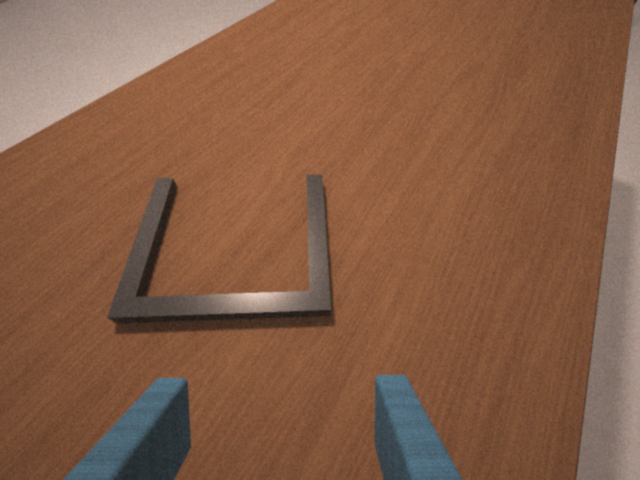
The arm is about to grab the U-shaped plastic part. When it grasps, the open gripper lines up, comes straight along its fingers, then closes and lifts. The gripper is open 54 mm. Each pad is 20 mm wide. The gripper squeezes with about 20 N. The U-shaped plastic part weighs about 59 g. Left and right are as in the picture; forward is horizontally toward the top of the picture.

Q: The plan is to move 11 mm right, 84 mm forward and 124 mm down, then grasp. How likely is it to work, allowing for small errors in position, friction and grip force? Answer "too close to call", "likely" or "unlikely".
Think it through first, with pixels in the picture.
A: Open fingertips: (283, 305) and (353, 305)
Their height above the table: -12 mm
Way in: a finger hits the U-shaped plastic part at (266, 312).
Answer: unlikely
